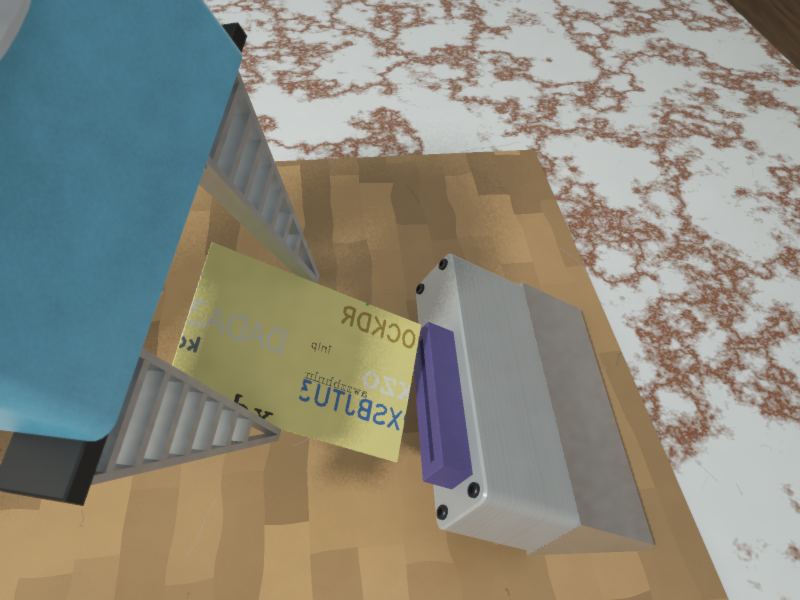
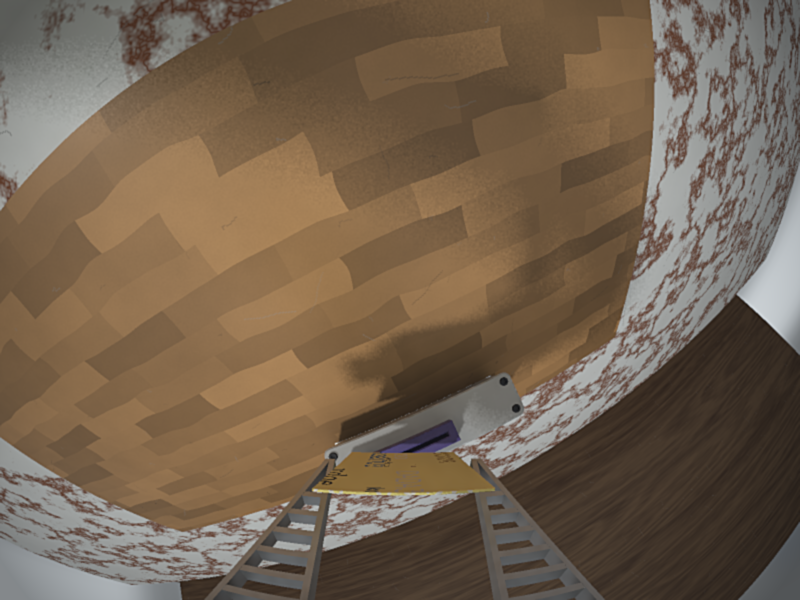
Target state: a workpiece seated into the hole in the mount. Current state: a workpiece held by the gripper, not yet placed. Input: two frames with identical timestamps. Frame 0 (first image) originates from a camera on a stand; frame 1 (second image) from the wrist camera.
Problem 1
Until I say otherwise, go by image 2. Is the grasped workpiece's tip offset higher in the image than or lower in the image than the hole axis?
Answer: higher
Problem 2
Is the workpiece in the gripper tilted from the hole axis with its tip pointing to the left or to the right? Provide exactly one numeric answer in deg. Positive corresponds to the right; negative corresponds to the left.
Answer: 0
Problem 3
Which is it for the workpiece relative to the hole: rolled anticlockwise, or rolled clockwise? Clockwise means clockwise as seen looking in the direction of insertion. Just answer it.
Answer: clockwise
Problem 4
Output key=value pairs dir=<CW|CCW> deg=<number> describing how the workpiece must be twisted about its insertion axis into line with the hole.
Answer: dir=CCW deg=24
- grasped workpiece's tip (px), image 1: [409, 390]
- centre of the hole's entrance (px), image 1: [425, 395]
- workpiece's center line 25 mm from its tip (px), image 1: [351, 371]
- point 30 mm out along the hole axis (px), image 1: [356, 372]
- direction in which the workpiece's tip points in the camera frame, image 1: [0.84, 0.34, 0.43]
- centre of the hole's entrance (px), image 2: [402, 454]
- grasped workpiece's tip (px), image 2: [402, 453]
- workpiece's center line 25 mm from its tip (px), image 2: [402, 461]
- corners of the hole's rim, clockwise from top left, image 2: [355, 470], [447, 432], [449, 436], [356, 474]
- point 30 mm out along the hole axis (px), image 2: [402, 463]
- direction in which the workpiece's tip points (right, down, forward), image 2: [0.00, 0.29, 0.96]
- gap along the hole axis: 6.3 mm
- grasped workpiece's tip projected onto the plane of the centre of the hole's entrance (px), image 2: [402, 452]
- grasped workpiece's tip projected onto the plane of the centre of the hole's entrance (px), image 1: [423, 395]
